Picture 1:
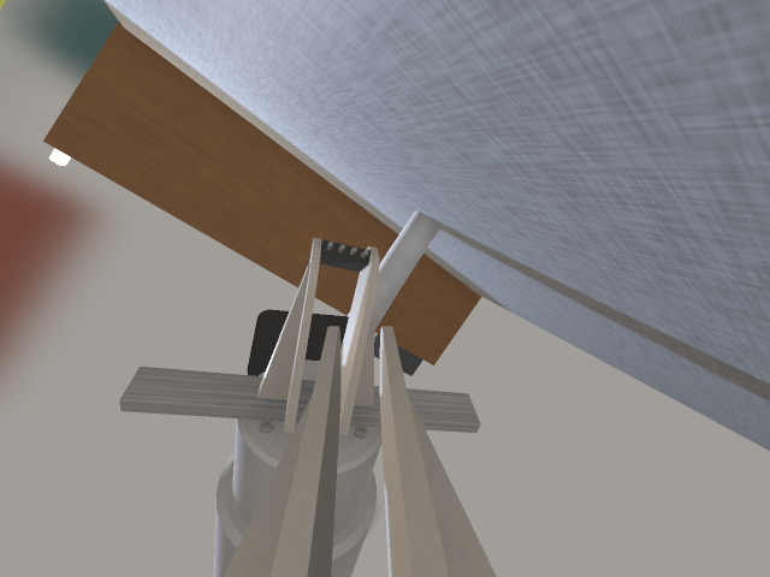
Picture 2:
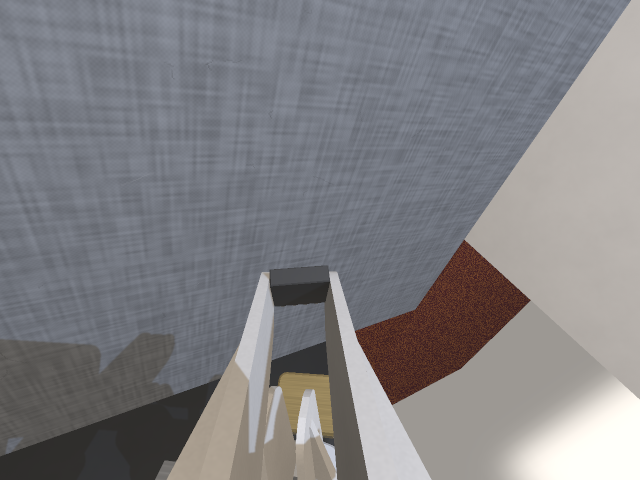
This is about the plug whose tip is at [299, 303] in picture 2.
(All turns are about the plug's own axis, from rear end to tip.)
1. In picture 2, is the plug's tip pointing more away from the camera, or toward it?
away

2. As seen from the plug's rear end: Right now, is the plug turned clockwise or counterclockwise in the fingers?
counterclockwise
